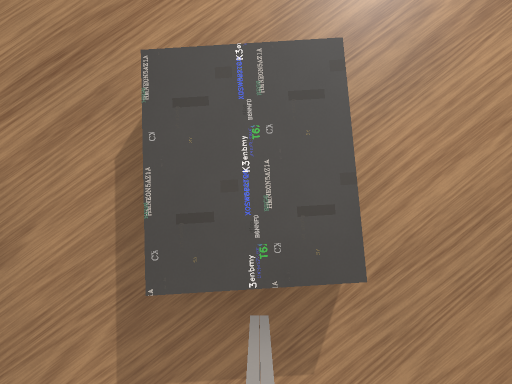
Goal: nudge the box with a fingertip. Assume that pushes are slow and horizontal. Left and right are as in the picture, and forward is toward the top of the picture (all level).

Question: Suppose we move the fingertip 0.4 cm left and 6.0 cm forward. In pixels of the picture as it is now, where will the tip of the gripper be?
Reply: [250, 197]

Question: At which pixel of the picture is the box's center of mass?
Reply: [249, 168]

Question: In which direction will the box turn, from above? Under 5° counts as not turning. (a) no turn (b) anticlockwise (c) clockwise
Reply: a
